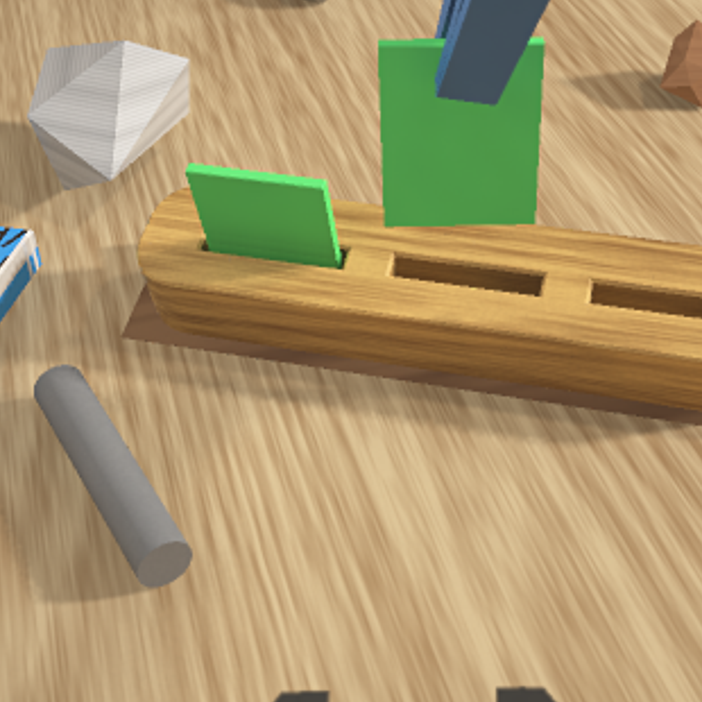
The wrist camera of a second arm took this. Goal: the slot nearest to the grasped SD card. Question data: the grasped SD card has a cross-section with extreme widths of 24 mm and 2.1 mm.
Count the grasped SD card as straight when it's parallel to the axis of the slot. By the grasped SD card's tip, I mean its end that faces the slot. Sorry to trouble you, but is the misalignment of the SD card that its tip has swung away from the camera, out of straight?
No
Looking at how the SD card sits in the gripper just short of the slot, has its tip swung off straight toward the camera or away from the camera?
Its tip has swung 15° toward the camera.
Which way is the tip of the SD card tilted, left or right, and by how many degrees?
Left, 4 degrees
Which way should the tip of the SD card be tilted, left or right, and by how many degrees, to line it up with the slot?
Right, 4 degrees
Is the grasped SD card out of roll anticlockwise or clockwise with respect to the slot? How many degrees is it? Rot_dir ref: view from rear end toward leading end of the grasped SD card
14° anticlockwise
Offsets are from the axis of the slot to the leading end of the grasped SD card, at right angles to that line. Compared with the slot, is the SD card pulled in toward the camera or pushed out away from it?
Pulled in
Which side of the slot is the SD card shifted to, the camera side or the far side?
The camera side, 3.4 mm.
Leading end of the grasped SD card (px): (459, 222)
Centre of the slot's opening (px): (465, 274)
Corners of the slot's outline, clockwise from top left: (394, 254), (543, 274), (539, 294), (388, 274)
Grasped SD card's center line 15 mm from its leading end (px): (460, 141)
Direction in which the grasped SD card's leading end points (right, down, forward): [0.01, 0.81, 0.59]
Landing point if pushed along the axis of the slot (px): (464, 290)
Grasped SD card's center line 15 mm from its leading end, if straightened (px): (455, 158)
